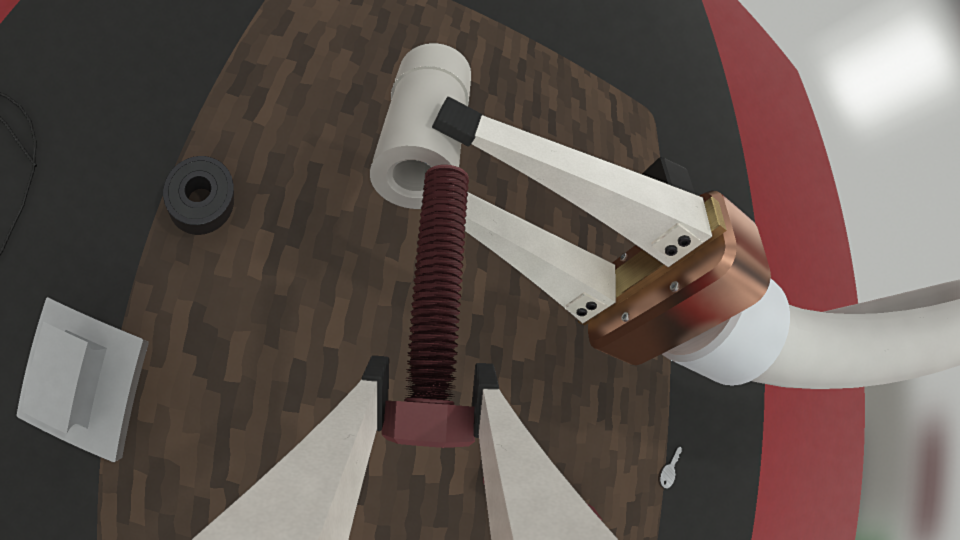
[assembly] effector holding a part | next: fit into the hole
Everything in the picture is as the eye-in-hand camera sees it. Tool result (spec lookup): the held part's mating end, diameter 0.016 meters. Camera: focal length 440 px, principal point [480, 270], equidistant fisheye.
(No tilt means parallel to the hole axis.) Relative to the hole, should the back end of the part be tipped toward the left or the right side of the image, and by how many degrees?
Toward the left side, 2 degrees
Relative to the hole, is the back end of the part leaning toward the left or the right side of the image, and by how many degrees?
Toward the right side, 2 degrees
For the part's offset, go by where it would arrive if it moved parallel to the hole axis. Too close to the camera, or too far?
Too close.
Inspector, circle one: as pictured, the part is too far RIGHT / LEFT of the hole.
Right
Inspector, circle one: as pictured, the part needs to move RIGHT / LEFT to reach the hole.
Left
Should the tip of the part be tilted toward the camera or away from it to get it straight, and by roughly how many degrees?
Away from the camera, 15°
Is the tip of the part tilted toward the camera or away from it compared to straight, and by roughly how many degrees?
Toward the camera, 15°
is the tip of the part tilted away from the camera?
no
